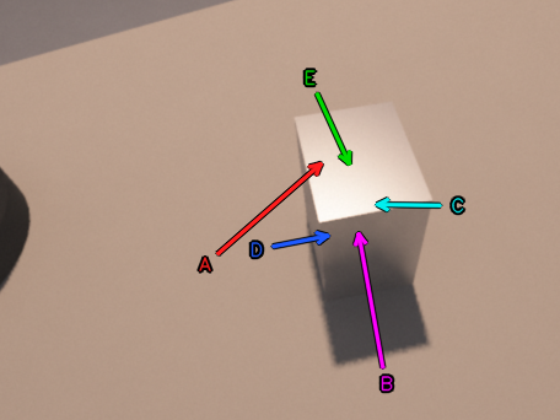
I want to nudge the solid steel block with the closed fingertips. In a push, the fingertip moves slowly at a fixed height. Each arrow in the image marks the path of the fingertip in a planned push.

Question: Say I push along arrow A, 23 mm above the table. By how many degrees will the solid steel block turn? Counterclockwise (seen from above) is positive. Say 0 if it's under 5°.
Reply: -34
